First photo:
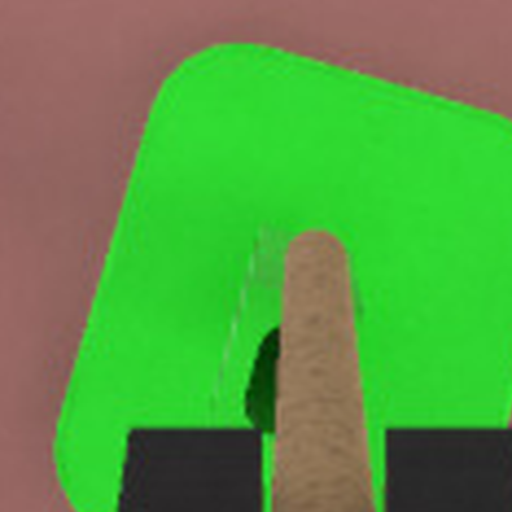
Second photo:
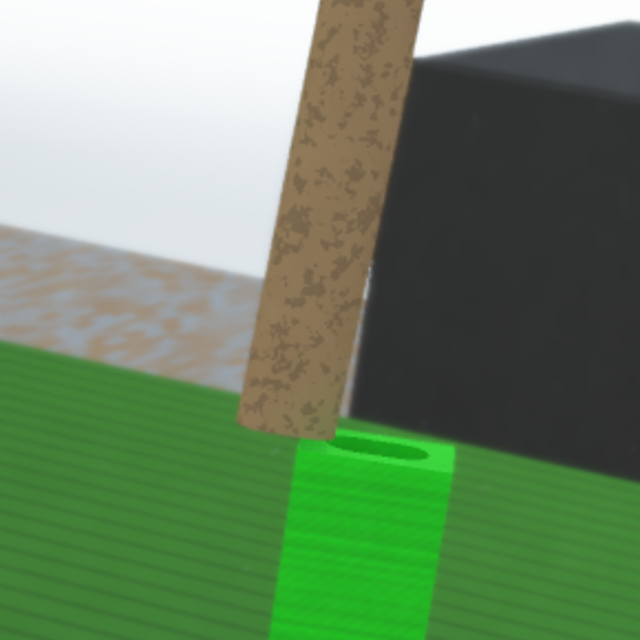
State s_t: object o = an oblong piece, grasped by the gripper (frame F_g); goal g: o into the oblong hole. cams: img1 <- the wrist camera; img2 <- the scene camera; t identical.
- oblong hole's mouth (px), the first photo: (283, 379)
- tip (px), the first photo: (314, 283)
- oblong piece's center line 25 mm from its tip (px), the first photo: (316, 361)
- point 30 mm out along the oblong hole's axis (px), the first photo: (277, 472)
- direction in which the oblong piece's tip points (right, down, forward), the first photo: [-0.01, 0.00, 1.00]
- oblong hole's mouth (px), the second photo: (377, 448)
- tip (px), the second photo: (285, 428)
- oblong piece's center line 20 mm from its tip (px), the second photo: (338, 165)
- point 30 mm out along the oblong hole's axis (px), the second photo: (442, 43)
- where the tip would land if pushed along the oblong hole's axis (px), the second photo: (284, 433)
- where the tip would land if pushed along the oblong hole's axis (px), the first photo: (314, 282)
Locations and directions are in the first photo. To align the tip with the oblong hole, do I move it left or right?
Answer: left
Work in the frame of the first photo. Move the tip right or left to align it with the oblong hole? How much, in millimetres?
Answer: 2.2 mm left
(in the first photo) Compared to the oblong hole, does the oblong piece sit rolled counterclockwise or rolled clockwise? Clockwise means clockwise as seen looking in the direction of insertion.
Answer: counterclockwise
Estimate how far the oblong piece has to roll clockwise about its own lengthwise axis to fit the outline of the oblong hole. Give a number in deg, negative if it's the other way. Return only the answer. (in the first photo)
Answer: 13
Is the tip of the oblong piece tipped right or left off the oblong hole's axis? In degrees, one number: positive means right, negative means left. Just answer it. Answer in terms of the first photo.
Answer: 0
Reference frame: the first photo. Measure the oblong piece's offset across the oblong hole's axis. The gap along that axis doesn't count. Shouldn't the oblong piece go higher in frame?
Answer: No
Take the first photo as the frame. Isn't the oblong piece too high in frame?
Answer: Yes
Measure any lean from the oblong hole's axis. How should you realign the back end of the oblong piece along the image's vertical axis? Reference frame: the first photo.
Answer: Tilt it up
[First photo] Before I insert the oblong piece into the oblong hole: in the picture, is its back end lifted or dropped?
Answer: Dropped
